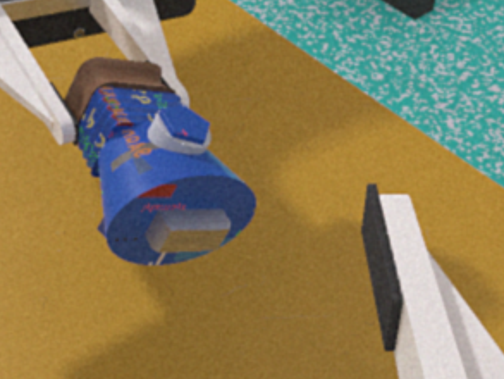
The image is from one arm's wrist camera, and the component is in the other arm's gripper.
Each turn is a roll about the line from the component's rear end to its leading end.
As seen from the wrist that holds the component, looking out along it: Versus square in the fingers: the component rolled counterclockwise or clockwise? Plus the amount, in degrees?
Counterclockwise, 19°
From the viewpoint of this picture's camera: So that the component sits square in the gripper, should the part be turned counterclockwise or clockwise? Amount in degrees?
Counterclockwise, 19°
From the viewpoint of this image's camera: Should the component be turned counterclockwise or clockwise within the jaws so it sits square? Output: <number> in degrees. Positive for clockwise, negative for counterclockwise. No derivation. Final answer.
-19
